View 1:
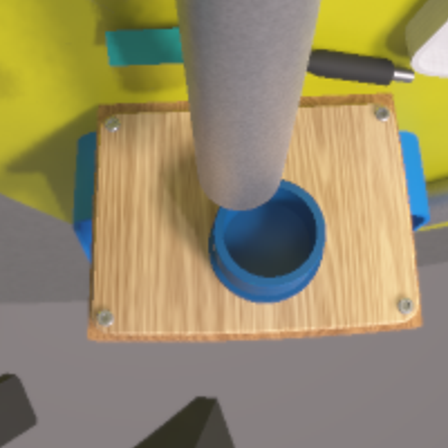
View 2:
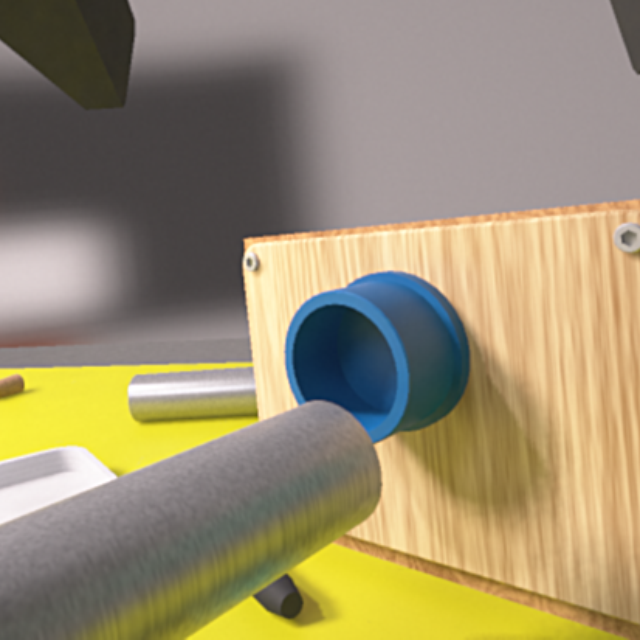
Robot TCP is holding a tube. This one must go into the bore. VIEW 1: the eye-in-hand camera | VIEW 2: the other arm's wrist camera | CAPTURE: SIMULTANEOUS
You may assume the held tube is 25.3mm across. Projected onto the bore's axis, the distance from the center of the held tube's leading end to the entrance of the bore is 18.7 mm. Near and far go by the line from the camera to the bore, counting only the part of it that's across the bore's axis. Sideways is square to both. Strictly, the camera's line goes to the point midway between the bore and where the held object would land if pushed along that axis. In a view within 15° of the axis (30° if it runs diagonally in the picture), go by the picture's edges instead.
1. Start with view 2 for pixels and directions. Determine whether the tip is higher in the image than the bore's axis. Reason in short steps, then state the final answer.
Tip at (329, 463), bore at (341, 368)
Gap along the axis ≈ 18.7 mm
Pushed straight in, it lands at (381, 436)
Its miss has a component of 77.7 px toward the bottom of the picture
Scale that way ≈ 4.57 px/mm
Offset = 77.7 / 4.57 = 17.0 mm
Final answer: no
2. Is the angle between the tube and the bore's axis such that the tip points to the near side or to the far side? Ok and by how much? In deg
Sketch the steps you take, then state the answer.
Tip at (329, 463)
50 mm back along its center line: (116, 573)
If it were straight, that would be at (116, 573)
The difference has a component of 0.0 px to the near side
At about 3.29 px/mm, that's 0.0 / 3.29 = 0.0 mm
Its rear end leans asin(0.0 / 50) = 0° that way
Final answer: 0°
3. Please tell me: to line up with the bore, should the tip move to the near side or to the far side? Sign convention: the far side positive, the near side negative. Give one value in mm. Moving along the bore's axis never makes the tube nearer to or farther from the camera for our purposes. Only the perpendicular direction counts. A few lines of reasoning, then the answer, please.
View 2: tip at (329, 463), bore at (341, 368)
View 1: tip at (239, 169), bore at (270, 231)
Let g be the gap along the axis, d the offset away from view 2's camera, and s the offset downward in view 2
s ≈ 17.0 mm
In view 2 it looks 8.8 mm out along the axis: 0.65 g + 0.76 d - 0.07 s = 8.8
In view 1 it looks -13.4 mm across the axis (right is positive): 0.75 d - 0.66 s = -13.4
Solving: g = 18.8 mm, d = -2.9 mm
Final answer: 2.9
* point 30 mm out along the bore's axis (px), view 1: (277, 203)
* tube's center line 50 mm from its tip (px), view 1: (243, 93)
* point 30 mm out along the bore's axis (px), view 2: (248, 402)
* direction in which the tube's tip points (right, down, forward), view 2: [0.69, -0.11, 0.72]
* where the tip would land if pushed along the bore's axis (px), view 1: (238, 189)
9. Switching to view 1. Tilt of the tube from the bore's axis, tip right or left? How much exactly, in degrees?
0°
